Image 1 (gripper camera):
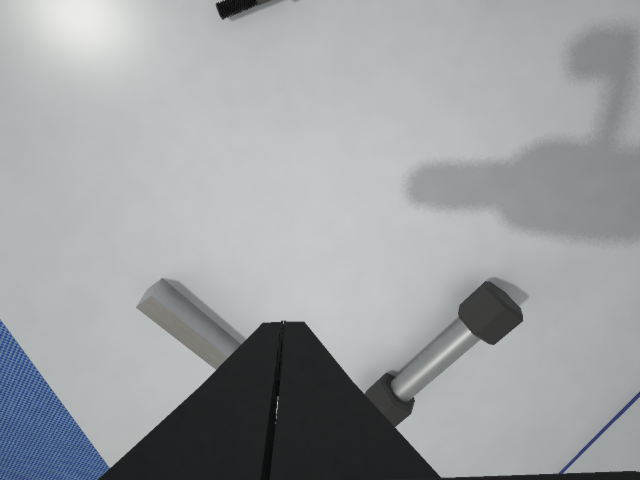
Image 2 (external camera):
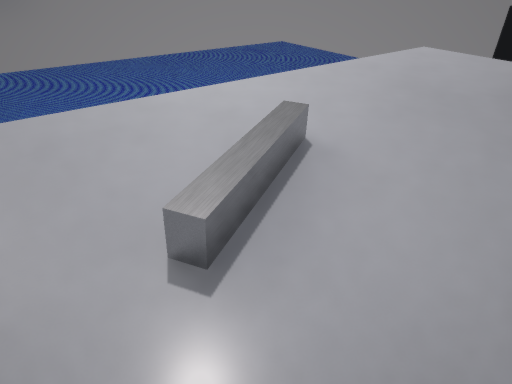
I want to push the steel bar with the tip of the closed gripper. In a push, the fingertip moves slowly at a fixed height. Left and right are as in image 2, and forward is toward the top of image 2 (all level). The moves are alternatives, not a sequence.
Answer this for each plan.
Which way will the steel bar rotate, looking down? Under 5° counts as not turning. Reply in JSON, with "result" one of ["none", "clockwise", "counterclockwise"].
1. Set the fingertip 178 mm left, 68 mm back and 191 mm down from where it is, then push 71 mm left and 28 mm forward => {"result": "clockwise"}
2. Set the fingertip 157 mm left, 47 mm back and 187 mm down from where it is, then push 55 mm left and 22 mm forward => {"result": "clockwise"}
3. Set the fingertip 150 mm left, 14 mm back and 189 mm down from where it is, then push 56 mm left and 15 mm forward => {"result": "counterclockwise"}
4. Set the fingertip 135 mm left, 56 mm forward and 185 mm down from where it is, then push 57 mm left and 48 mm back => {"result": "counterclockwise"}
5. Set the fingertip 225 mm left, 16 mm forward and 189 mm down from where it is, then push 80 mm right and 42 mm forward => {"result": "clockwise"}
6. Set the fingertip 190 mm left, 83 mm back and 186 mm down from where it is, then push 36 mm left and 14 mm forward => {"result": "clockwise"}
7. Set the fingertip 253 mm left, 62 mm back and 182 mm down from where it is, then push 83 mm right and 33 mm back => {"result": "counterclockwise"}
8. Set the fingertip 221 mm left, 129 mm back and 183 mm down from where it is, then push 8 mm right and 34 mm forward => {"result": "none"}
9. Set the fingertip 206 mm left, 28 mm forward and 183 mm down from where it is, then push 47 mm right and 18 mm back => {"result": "clockwise"}
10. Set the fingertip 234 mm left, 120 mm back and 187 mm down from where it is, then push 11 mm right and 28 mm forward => {"result": "none"}
